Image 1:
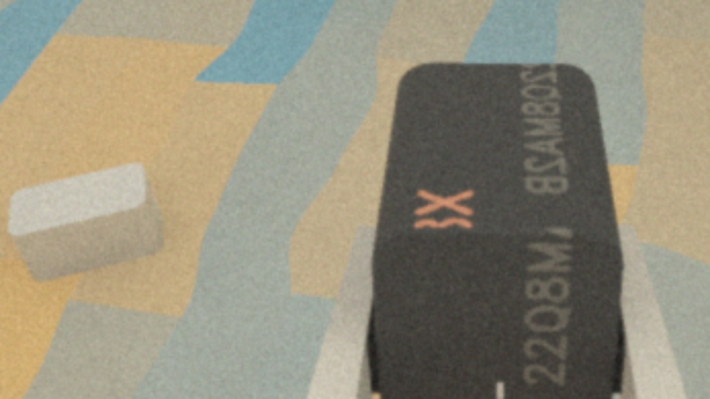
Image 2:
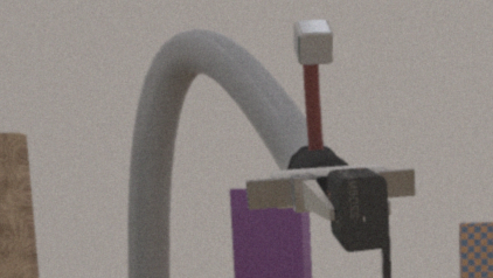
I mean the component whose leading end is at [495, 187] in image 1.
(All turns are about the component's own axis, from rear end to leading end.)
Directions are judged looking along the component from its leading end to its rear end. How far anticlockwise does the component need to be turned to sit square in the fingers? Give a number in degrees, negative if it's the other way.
-1
